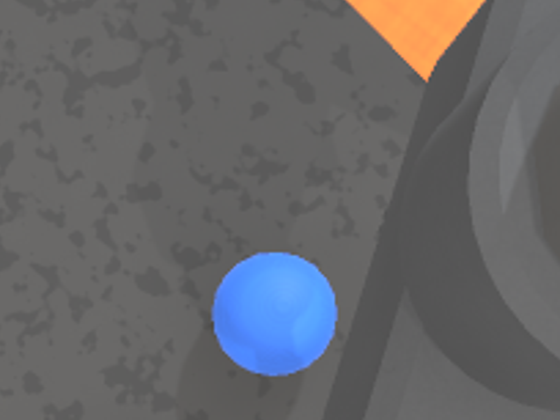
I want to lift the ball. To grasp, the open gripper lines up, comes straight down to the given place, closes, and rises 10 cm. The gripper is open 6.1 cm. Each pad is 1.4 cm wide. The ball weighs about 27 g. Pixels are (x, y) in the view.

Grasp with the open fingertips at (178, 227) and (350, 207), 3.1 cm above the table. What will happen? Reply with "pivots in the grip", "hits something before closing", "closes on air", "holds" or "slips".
closes on air
